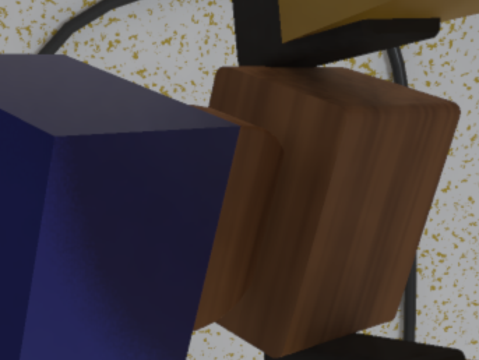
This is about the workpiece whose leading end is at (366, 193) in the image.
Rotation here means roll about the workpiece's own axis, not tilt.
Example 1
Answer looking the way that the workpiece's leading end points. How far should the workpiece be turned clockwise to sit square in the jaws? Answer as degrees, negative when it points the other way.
-24
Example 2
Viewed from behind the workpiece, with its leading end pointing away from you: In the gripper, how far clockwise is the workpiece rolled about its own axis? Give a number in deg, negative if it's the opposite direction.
+24
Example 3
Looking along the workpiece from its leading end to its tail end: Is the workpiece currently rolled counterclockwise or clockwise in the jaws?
counterclockwise
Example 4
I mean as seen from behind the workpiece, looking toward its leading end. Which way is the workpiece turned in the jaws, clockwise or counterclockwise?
clockwise
